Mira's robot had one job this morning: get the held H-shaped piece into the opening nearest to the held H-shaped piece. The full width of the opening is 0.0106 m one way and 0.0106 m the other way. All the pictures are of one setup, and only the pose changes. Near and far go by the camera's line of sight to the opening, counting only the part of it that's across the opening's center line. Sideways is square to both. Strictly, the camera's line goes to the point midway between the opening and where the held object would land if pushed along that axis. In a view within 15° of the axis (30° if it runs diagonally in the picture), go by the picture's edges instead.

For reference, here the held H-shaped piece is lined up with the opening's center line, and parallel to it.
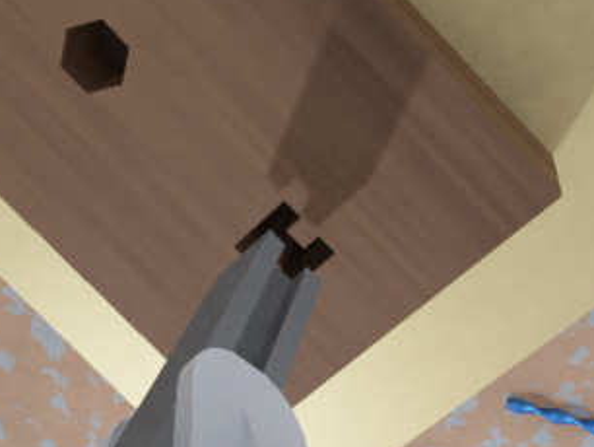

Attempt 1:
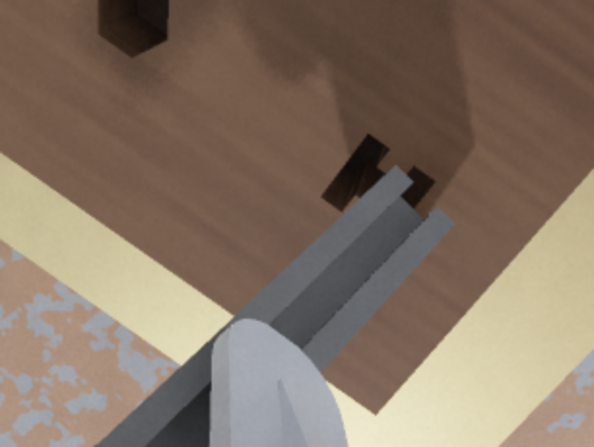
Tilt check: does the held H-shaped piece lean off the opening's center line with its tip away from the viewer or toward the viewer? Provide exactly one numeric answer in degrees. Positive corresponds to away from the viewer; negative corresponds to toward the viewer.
-17
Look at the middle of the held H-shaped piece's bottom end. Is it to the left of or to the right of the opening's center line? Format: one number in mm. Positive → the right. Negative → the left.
3.8
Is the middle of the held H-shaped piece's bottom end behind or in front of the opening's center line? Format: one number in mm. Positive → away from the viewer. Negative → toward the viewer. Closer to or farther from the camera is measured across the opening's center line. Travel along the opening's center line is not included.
1.2
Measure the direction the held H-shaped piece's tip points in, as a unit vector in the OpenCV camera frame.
[0.57, -0.50, 0.66]
